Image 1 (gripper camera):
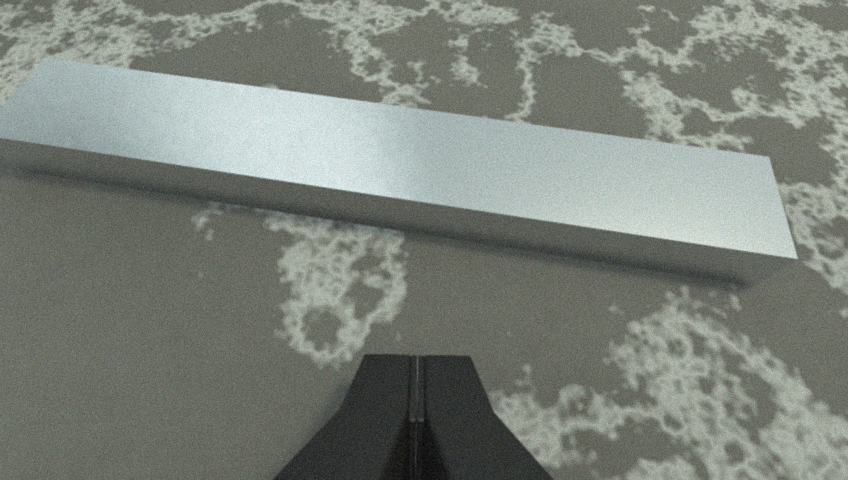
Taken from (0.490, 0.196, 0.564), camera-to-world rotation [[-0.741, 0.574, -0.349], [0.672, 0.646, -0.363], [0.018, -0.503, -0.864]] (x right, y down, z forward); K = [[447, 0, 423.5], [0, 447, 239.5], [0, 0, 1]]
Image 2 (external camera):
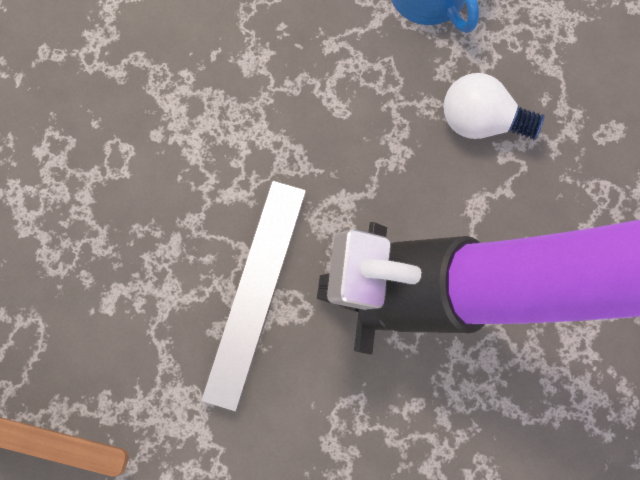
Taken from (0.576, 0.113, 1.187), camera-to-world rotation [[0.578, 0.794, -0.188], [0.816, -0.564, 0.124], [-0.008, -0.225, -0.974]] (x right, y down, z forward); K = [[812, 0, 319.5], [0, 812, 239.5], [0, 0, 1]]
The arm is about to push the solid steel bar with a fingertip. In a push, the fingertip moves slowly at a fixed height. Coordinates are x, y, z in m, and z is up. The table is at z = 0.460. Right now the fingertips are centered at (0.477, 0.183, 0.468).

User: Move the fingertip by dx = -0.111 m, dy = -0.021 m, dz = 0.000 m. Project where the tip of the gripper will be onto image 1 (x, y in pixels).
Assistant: (638, 94)

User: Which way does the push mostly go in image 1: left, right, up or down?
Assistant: up

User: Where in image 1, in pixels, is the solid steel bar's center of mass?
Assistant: (376, 164)

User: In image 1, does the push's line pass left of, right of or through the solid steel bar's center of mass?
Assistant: Right of it

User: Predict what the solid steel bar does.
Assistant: It slides, and turns counterclockwise by about 30° (seen from above).

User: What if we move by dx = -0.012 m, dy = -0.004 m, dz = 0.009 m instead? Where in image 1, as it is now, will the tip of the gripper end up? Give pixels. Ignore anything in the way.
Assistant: (449, 331)
